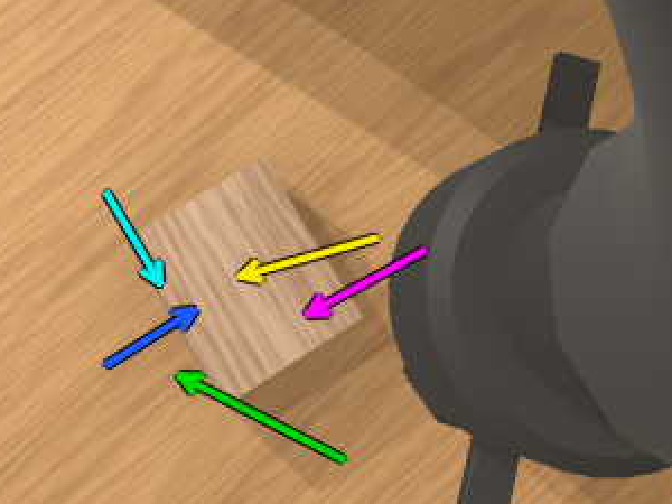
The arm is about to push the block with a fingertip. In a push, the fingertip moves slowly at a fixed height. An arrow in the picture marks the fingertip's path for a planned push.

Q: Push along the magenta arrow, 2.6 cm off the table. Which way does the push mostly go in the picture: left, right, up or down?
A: left

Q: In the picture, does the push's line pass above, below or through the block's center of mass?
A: Below it

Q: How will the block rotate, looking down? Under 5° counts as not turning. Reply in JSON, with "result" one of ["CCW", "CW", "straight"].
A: {"result": "CW"}
